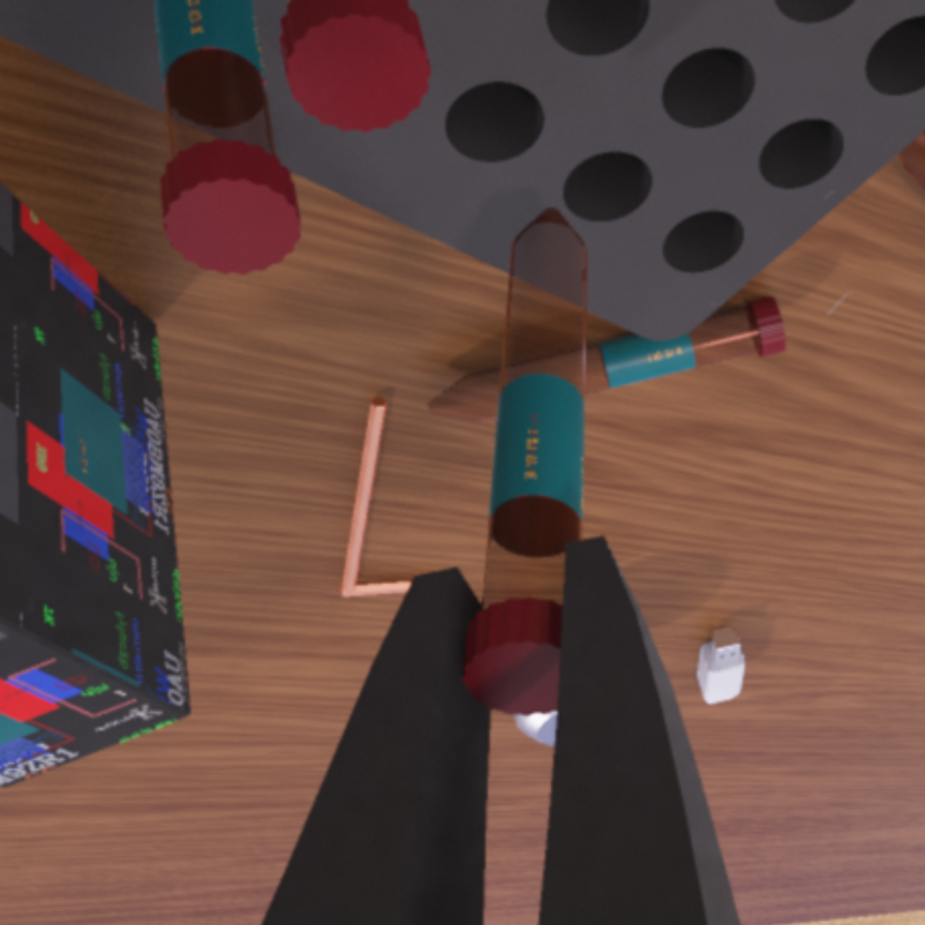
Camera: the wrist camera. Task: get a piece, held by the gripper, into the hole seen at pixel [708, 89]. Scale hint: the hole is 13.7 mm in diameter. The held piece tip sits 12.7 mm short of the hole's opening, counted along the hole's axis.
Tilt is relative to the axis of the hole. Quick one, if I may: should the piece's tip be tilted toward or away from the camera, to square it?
Toward

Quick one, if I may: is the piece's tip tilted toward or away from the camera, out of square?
Away

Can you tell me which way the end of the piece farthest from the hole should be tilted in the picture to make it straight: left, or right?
Right

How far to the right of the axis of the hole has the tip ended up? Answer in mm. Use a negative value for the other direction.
-26.4

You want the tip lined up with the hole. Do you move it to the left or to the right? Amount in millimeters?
26.4 mm right

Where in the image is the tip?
(551, 215)

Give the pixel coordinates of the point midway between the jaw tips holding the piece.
(529, 583)

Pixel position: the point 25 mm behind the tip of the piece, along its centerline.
(545, 332)

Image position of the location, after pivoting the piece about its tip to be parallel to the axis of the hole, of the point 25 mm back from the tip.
(592, 354)

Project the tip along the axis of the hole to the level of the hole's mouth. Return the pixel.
(532, 151)

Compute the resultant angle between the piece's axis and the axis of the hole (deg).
17
